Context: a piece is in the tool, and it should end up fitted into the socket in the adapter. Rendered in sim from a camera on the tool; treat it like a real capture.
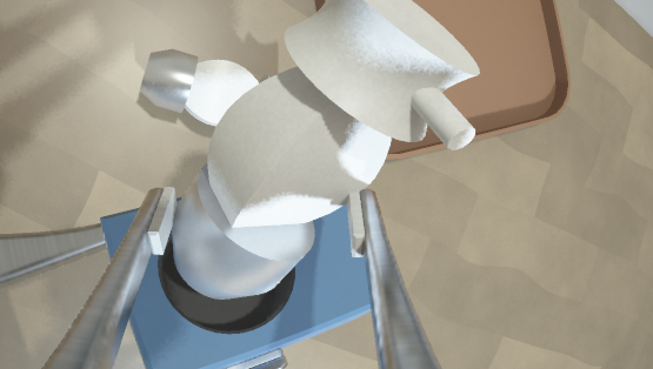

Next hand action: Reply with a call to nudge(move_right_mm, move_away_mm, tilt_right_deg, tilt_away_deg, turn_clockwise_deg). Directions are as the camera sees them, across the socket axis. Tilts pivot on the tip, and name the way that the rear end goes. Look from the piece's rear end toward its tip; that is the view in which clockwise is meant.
nudge(3.4, 3.0, -11, -29, 0)
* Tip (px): [210, 265]
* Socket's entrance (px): [227, 265]
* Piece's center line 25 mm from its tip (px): [271, 189]
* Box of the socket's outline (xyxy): [161, 205, 292, 330]
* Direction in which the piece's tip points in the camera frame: [-0.56, 0.73, 0.39]
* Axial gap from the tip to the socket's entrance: 4.4 mm
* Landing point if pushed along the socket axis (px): [208, 270]
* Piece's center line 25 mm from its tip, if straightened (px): [225, 226]
